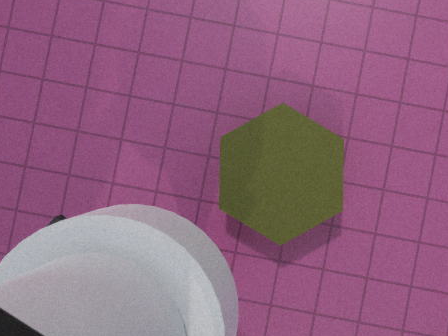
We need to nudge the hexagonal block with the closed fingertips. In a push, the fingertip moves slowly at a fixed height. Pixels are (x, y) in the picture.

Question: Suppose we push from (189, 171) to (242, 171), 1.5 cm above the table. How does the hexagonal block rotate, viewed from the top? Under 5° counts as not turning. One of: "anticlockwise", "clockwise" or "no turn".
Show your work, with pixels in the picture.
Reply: In the picture, it goes mostly right.
The center of mass is at (283, 172).
The push's line passes through the center of mass.
Pushing right, through the center of mass, slides it with almost no turn.
Answer: no turn
